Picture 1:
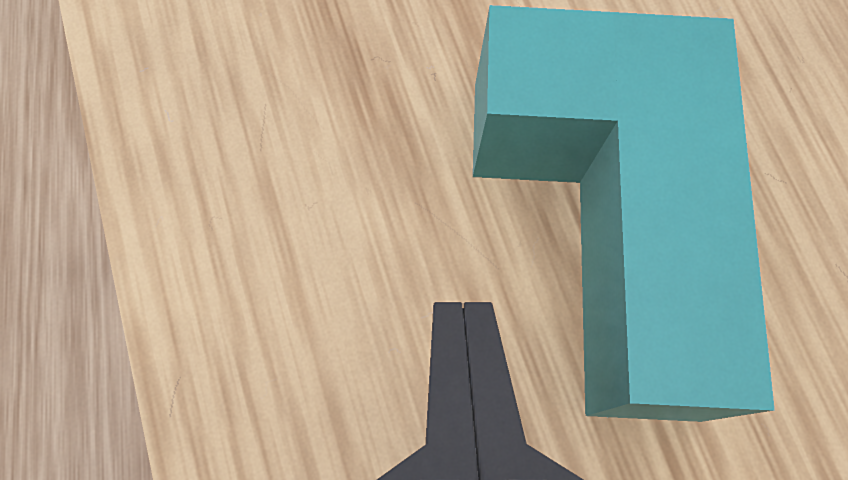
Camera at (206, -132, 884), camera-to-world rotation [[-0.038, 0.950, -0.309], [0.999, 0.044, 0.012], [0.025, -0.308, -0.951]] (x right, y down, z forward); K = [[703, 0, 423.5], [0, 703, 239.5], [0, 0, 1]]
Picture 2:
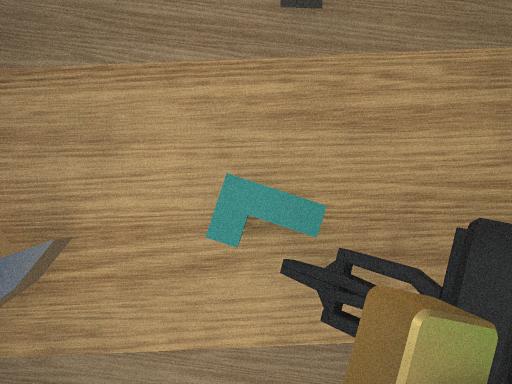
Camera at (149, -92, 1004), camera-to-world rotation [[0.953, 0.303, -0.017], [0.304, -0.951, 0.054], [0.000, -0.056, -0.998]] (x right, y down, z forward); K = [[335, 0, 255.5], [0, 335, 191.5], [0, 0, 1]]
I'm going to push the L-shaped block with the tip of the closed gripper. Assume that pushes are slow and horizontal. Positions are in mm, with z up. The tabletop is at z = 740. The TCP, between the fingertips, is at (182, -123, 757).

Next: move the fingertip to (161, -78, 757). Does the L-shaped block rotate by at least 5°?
Yes.

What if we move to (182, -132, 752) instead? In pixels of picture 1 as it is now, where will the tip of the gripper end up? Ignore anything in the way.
(412, 337)

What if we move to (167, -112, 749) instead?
(517, 266)

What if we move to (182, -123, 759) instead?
(461, 331)

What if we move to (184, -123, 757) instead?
(460, 340)
